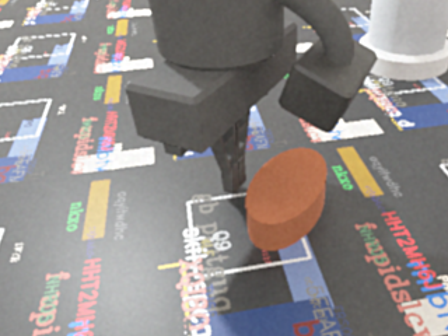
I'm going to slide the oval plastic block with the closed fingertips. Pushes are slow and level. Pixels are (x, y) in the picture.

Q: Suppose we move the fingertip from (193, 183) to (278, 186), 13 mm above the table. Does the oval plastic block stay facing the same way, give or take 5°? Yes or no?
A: No
